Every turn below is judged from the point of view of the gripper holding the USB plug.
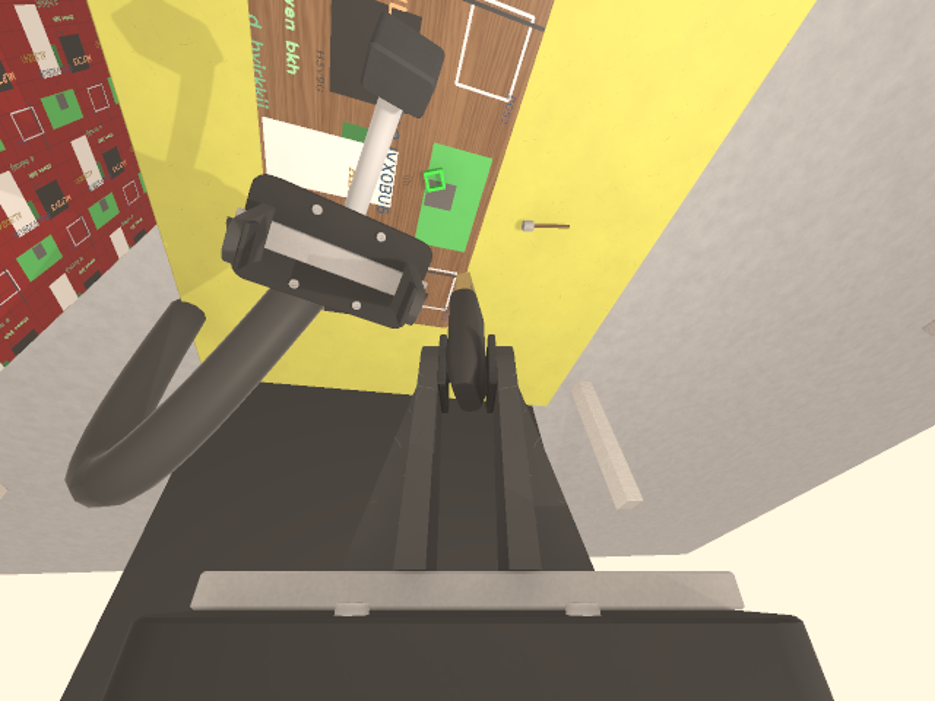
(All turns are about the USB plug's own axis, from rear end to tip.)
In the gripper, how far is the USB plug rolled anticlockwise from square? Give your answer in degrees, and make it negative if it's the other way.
14

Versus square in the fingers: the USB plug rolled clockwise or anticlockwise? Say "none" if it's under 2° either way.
Anticlockwise
